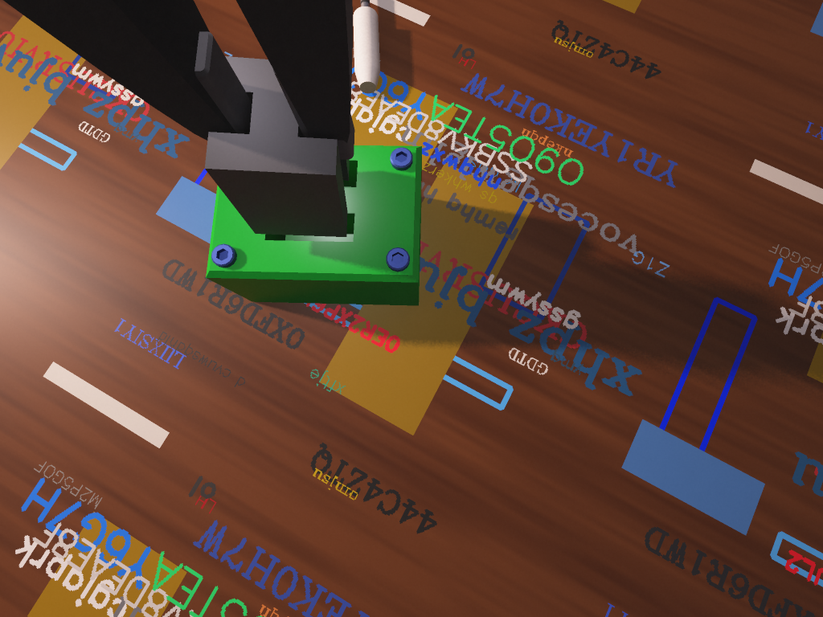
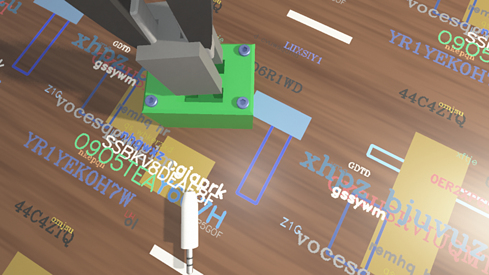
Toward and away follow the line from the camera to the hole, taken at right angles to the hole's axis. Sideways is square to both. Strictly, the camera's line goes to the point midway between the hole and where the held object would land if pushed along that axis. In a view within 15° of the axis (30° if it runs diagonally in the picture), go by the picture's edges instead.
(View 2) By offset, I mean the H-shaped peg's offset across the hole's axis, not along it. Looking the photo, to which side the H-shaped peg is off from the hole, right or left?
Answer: Right

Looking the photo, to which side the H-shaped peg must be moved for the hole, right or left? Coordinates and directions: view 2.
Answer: Left

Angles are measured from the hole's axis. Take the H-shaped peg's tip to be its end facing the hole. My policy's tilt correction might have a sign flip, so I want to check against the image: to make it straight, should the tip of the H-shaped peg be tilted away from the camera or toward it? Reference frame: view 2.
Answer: The tip should be tilted away from the camera.

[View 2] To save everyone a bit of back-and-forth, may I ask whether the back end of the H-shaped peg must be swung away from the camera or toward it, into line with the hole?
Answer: Toward

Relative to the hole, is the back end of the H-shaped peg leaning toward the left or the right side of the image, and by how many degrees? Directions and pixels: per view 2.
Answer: Toward the left side, 6 degrees

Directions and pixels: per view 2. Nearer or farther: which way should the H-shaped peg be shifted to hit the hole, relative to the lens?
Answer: Nearer

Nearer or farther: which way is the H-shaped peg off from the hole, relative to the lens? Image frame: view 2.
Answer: Farther

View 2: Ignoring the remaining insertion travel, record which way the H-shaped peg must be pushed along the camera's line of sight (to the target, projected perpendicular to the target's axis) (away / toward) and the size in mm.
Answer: Toward, 0.7 mm
